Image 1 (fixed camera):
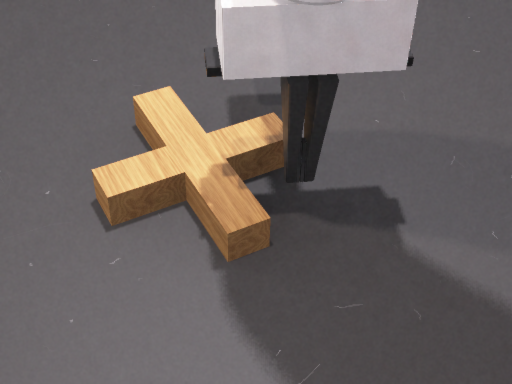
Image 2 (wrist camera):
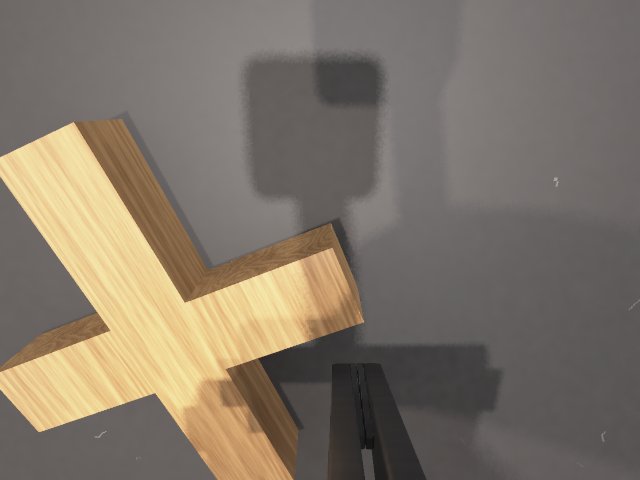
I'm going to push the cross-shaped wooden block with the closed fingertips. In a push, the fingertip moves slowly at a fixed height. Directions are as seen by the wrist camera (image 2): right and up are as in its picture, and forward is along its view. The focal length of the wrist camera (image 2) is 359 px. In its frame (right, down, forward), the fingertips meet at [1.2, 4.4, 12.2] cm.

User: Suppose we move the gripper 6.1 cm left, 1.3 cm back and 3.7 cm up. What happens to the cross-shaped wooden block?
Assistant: It slides, and turns counterclockwise by about 35° (seen from above).

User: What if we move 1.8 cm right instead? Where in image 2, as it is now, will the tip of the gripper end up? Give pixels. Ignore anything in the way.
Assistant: [410, 367]

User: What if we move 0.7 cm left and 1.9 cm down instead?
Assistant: [335, 425]

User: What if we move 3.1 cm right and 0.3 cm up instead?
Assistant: [445, 360]
